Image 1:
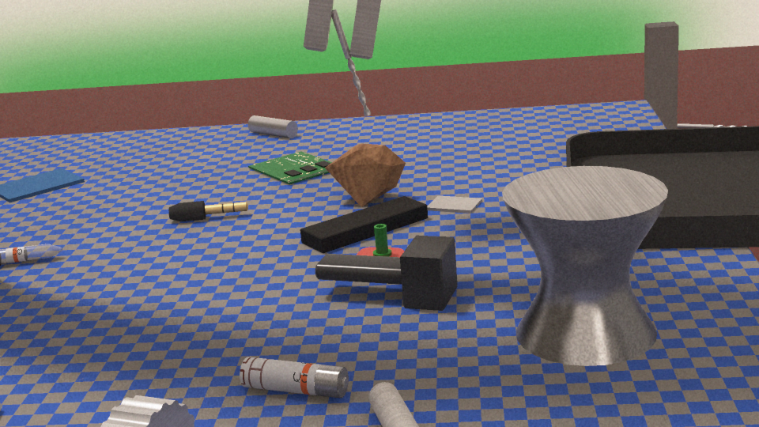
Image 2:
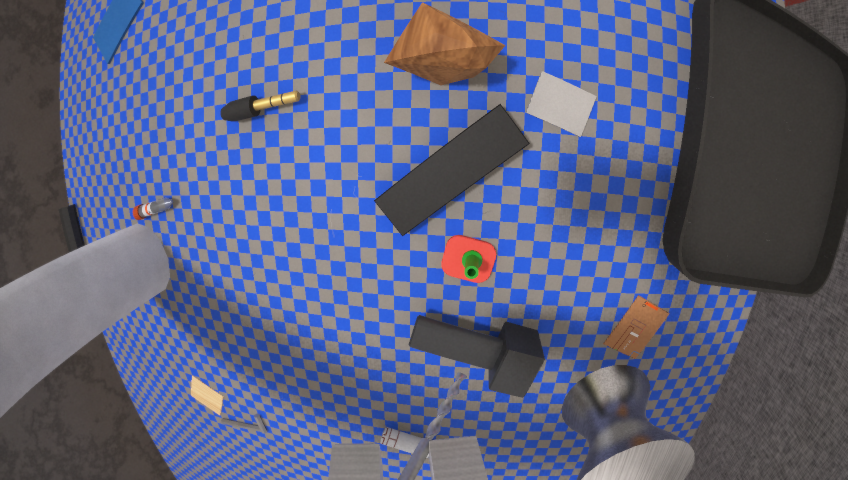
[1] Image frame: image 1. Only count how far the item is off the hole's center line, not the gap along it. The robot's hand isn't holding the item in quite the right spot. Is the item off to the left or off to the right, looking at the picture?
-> It's off to the left.
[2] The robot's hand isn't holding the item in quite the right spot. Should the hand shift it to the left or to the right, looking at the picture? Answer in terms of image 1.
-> It should shift it to the right.
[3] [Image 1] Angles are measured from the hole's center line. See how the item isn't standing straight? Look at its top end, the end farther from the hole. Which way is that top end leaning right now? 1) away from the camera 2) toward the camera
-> 1
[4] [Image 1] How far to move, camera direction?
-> 9.5 mm away from the camera.
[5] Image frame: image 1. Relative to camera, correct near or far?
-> Far
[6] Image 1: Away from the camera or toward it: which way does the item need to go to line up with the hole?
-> away
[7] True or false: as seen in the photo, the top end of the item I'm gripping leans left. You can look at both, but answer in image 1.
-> True
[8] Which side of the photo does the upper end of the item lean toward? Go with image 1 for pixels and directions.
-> The left.
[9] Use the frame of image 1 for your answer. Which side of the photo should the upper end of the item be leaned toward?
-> The right.
